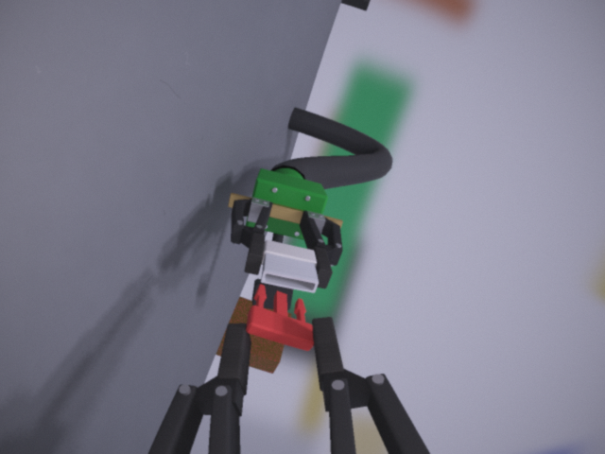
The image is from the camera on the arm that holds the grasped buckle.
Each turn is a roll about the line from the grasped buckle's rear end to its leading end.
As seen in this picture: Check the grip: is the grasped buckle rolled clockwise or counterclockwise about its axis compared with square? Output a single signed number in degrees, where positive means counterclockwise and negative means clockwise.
-30.4
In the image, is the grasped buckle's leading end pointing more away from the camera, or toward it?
Away
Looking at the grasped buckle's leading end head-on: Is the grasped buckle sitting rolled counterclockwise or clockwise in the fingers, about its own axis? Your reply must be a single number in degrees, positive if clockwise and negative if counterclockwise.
-30.4
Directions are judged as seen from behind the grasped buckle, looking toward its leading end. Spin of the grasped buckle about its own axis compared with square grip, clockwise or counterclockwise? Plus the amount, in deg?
Clockwise, 30.4°
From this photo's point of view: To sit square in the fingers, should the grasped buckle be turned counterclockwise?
Yes
